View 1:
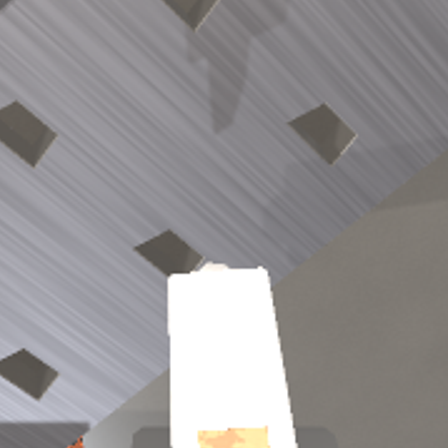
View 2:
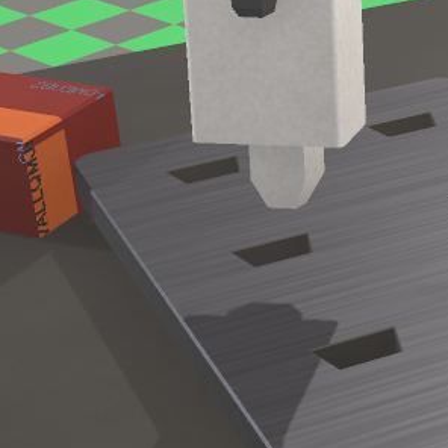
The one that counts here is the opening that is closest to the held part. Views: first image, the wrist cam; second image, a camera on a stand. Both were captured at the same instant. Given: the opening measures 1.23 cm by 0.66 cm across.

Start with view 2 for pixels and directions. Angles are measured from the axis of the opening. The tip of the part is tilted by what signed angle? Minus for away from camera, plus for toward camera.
+8°
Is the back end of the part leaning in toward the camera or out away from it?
away
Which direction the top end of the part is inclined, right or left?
It is inclined to the right.
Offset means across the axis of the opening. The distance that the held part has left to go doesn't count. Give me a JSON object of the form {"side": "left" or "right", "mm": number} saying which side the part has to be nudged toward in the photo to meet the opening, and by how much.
{"side": "left", "mm": 1.9}
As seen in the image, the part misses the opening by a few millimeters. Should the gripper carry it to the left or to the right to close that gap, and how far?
To the left, 1.9 mm
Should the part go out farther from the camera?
Yes
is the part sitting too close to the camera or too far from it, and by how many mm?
too close to the camera, 6.7 mm
